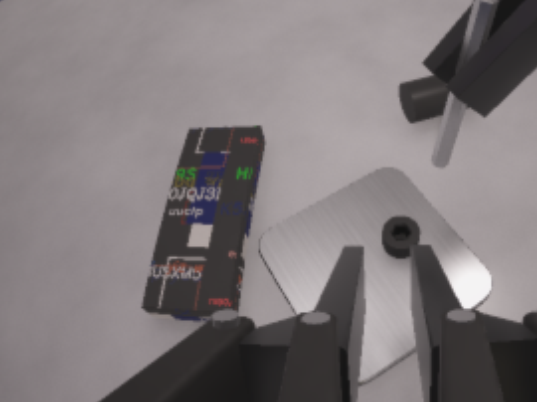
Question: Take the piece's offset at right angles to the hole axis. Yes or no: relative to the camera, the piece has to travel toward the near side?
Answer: Yes
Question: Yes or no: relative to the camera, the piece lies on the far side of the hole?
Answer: Yes
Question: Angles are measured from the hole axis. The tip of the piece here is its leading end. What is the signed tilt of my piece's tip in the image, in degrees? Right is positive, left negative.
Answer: -6°
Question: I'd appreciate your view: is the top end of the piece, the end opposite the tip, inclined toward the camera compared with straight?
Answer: No
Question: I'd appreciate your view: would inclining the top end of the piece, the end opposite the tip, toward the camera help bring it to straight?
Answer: Yes
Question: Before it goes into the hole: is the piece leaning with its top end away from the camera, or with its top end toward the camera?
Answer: away
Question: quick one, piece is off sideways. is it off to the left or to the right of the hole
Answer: to the right
